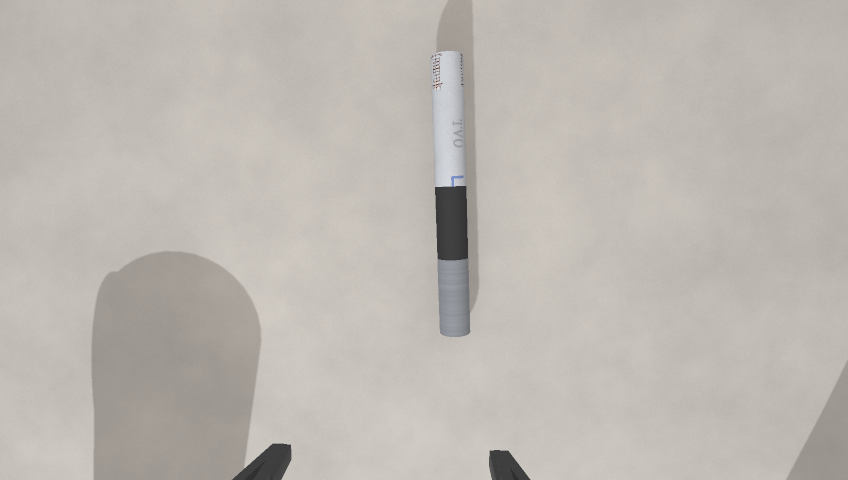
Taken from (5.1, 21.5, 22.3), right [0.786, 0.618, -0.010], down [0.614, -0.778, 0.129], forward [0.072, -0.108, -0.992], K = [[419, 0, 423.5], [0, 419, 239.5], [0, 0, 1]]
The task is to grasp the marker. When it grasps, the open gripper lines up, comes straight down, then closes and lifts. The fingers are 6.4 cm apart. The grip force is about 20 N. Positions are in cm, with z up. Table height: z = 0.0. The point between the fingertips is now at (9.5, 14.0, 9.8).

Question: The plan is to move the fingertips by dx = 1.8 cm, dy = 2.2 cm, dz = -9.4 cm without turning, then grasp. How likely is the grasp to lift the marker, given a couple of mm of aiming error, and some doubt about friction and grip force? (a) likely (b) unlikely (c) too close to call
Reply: c
